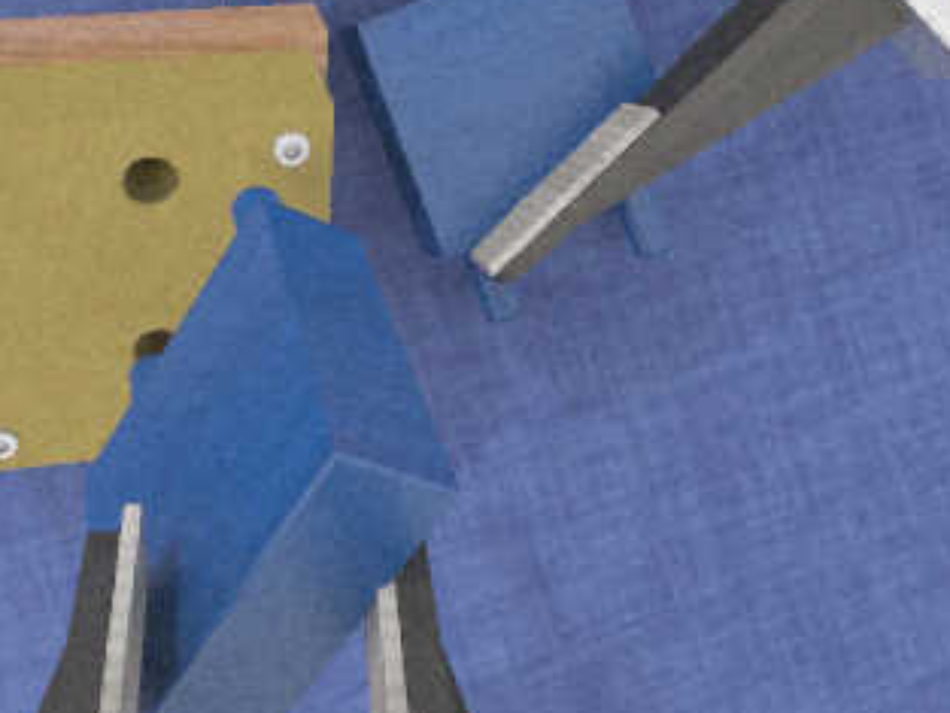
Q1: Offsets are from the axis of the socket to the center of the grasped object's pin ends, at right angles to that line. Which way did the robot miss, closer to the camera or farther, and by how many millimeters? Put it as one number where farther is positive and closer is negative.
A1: -3 mm

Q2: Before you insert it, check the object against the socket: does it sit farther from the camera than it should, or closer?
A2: Closer

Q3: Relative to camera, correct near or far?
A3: Far

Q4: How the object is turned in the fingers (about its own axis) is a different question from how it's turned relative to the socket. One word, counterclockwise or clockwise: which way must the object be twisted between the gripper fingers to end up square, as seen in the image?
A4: counterclockwise

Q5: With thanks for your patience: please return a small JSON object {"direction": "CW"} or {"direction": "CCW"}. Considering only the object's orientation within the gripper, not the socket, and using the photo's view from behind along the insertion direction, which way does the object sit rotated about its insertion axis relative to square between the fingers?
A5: {"direction": "CW"}

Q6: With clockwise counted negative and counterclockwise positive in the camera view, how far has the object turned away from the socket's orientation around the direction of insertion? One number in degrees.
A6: -29°

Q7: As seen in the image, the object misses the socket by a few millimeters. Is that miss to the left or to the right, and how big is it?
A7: To the right, 5 mm

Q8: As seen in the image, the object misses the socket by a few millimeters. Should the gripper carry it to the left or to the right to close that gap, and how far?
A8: To the left, 5 mm

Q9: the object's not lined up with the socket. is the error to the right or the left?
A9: to the right
